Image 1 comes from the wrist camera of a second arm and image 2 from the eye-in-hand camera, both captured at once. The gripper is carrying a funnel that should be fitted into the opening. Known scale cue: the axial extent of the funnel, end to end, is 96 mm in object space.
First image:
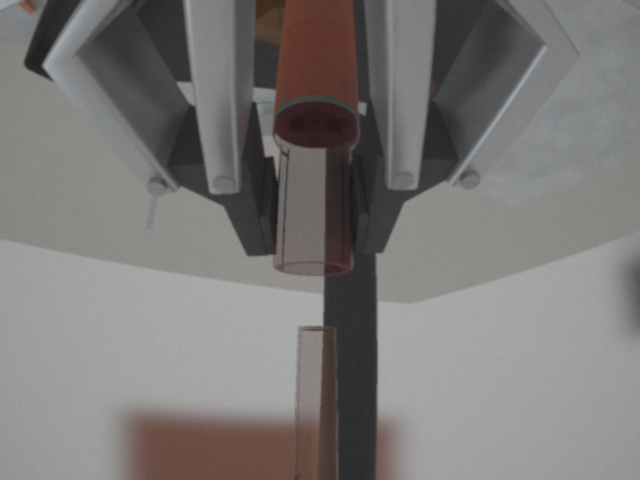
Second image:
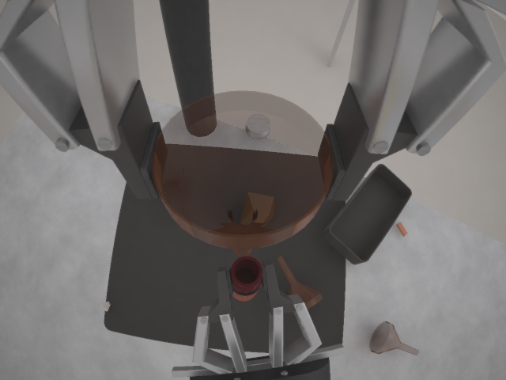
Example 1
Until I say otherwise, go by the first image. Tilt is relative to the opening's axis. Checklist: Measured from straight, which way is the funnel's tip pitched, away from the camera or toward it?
The tip is pitched 5° toward the camera.

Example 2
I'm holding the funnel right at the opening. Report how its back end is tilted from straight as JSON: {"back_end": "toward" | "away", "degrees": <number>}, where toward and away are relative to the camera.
{"back_end": "away", "degrees": 5}

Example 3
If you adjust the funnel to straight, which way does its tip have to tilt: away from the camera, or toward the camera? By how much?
Away from the camera, 5 degrees

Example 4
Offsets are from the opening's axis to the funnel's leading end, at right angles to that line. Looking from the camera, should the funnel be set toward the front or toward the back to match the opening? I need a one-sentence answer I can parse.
It should be set toward the front.

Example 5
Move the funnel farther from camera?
No

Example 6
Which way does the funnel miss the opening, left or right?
right

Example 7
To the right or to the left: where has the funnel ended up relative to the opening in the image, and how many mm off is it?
To the right, 1.4 mm
